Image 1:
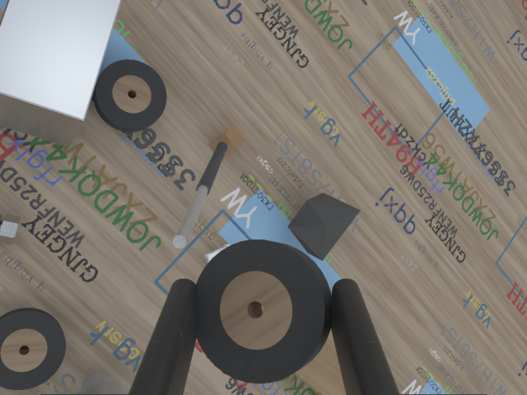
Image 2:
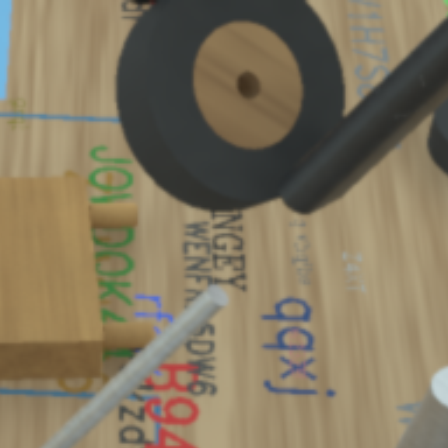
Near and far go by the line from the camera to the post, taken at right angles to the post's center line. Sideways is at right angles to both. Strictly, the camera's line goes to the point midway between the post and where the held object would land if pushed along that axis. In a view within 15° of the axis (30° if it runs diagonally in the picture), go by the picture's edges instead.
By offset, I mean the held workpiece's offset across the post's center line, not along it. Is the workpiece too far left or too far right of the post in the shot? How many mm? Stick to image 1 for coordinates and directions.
Right, 29.5 mm
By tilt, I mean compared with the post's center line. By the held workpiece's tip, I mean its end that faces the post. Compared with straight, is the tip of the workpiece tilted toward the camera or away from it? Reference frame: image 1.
The tip is tilted 20.5° away from the camera.
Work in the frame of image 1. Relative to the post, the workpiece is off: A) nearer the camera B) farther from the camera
B
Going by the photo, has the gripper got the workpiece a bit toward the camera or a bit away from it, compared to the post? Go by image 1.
A bit away from the camera, 9.8 mm.
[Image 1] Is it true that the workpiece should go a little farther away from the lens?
No
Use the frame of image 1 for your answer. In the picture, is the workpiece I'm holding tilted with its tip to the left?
No
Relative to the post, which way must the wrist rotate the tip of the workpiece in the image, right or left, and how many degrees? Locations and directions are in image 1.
Left, 22.8 degrees
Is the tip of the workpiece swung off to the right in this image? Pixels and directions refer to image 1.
Yes.
